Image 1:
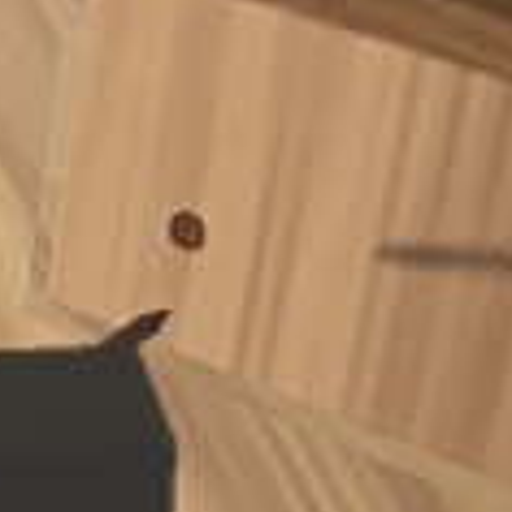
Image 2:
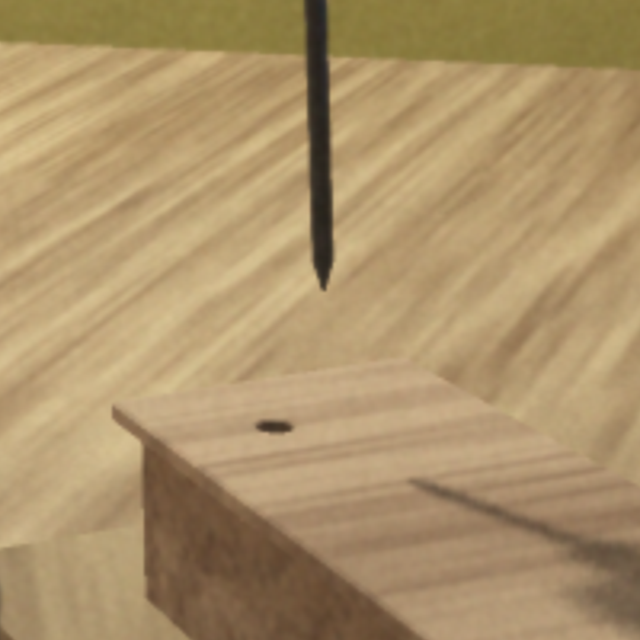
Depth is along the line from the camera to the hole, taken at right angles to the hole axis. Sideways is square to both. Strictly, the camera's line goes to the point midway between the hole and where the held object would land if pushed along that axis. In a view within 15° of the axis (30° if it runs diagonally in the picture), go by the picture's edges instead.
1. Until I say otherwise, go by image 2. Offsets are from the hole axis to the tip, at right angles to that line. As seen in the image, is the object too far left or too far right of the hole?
Too far right

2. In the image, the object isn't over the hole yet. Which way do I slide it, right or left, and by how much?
Left, 5.1 mm

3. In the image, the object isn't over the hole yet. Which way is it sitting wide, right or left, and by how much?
Right, 5.1 mm

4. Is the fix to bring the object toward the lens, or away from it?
Away from the lens, 7.0 mm.

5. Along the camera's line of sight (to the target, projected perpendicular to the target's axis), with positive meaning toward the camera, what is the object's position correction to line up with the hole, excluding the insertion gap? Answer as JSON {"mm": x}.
{"mm": -7.0}
